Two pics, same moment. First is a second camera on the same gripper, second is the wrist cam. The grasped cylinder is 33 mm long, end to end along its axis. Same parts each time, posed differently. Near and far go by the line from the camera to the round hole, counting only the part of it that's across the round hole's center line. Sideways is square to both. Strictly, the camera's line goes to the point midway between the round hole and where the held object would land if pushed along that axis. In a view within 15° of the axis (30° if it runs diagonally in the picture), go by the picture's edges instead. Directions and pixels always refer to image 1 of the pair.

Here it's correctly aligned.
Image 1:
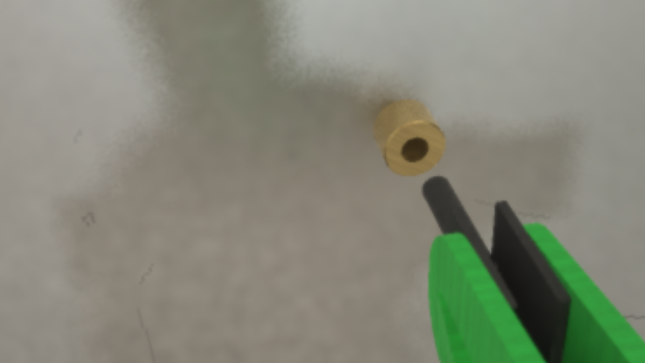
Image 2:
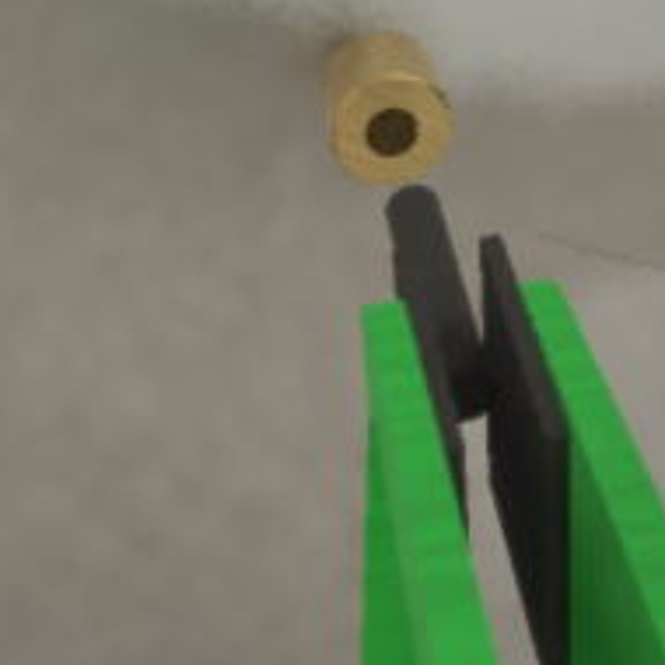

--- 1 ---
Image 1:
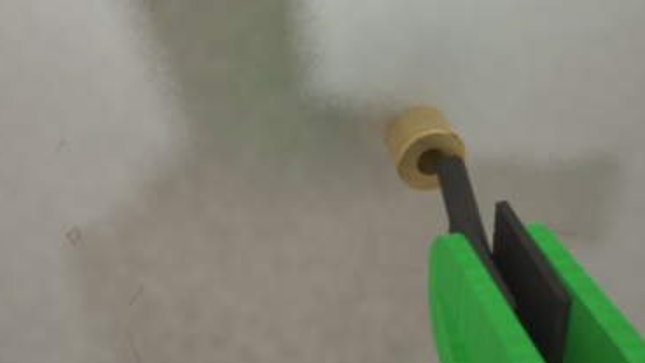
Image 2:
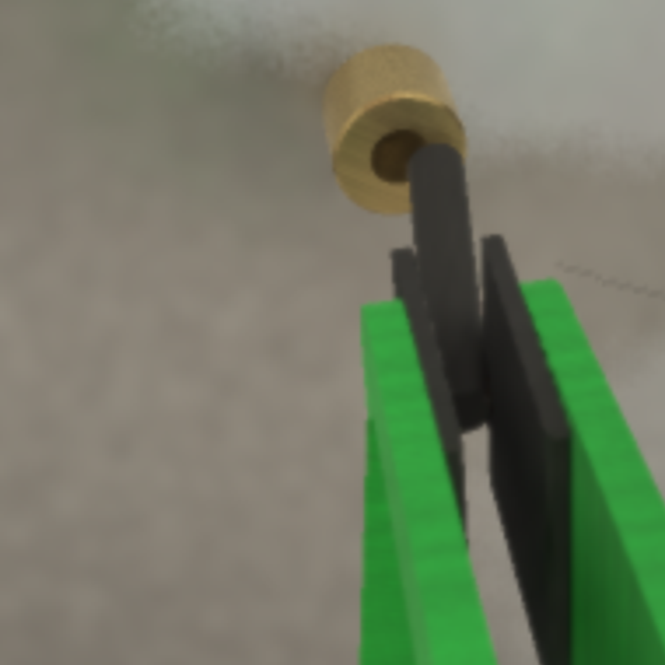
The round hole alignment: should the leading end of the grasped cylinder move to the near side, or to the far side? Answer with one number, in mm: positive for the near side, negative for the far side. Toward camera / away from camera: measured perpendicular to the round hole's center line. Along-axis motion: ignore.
2.2
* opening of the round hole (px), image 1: (431, 162)

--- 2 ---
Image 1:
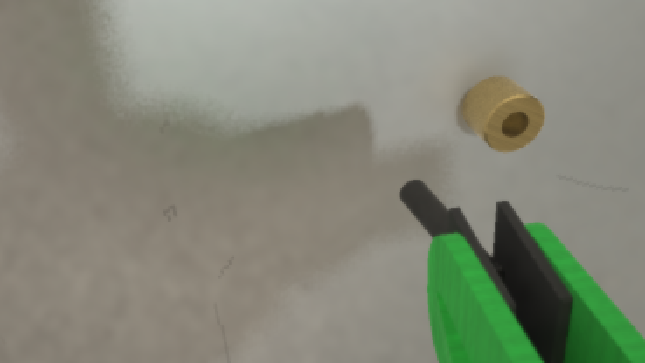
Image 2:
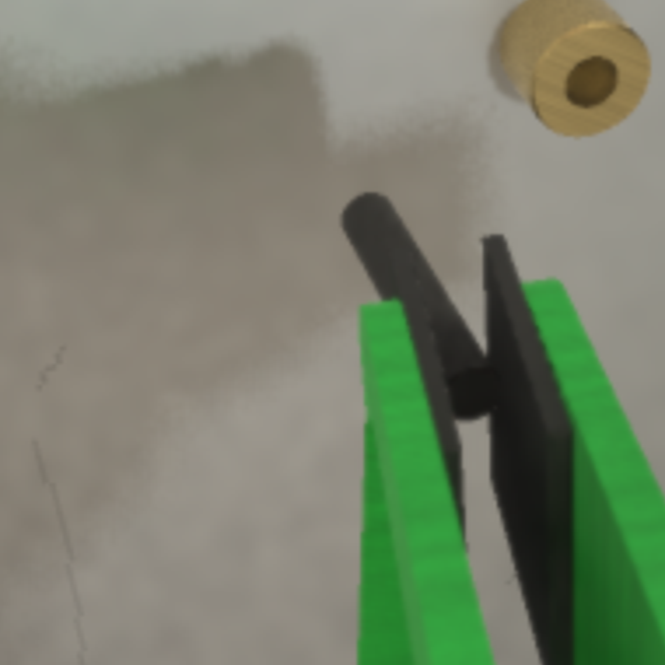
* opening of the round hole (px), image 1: (515, 124)

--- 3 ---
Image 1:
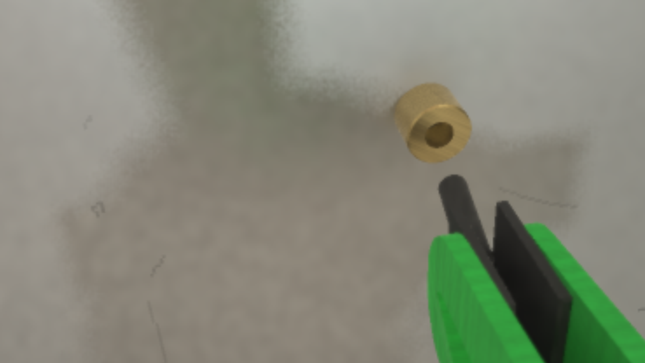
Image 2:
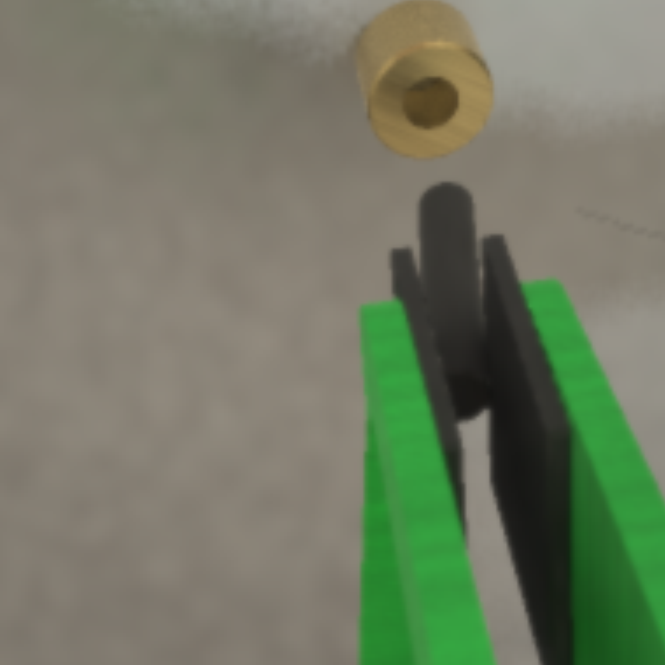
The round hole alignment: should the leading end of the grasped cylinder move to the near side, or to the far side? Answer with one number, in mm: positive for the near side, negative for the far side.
4.0
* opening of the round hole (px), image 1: (439, 135)

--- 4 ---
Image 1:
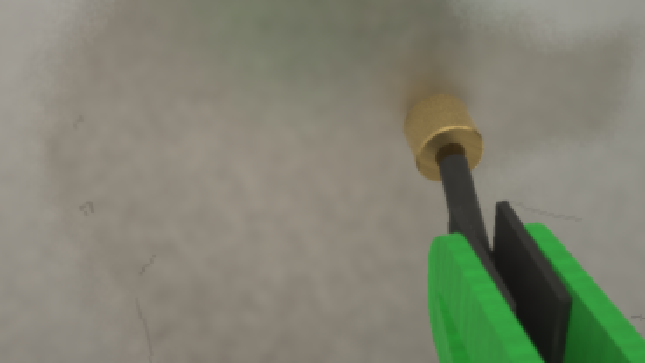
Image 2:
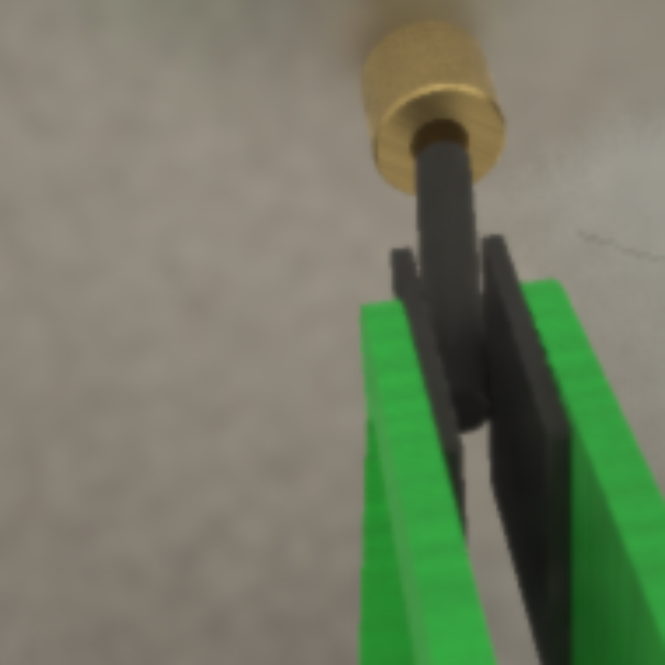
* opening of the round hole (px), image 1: (450, 155)
